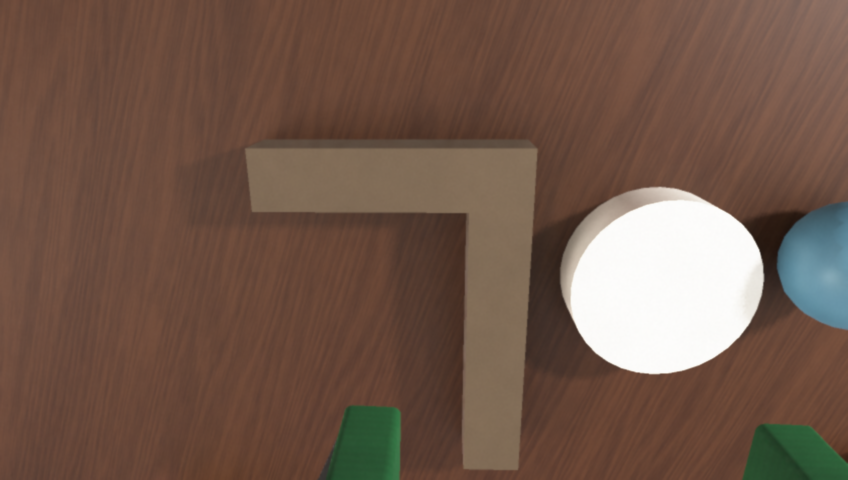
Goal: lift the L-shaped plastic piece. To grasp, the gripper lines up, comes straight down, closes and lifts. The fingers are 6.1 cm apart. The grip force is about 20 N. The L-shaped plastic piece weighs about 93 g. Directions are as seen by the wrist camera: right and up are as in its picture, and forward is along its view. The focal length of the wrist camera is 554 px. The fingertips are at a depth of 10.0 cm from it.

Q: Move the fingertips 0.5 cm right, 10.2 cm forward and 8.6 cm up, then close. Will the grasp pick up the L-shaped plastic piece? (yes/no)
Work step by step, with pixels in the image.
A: Open fingertips: (426, 112) and (594, 117)
Their height above the table: 0.6 cm
Way in: a finger hits the L-shaped plastic piece at (419, 149).
Answer: no

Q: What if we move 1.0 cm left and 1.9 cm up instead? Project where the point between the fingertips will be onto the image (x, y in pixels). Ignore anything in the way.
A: (514, 363)
